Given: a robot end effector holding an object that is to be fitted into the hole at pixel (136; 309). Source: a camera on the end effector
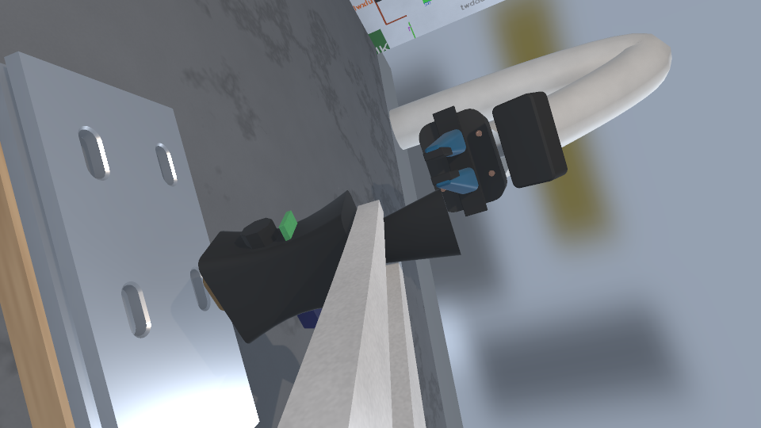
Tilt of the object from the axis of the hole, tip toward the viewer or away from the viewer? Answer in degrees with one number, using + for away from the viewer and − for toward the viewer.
1

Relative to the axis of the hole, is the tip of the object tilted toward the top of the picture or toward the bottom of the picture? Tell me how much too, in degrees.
Down, 1°
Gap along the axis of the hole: 1.83 cm

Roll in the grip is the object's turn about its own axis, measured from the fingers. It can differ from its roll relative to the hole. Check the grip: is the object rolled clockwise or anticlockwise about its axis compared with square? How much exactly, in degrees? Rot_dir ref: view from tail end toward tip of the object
0°

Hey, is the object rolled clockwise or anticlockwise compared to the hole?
Anticlockwise
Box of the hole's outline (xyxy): [123, 284, 148, 335]
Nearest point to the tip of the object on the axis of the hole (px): (189, 294)
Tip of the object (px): (214, 292)

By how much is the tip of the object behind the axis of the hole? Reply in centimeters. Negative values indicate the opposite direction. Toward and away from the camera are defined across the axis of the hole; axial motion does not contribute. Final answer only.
1.28
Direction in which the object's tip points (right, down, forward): [-0.94, 0.29, 0.16]
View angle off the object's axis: 57°
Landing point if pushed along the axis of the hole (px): (166, 306)

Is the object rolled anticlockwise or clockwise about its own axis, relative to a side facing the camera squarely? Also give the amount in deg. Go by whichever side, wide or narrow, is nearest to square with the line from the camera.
Anticlockwise, 29°
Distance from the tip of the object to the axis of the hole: 1.29 cm
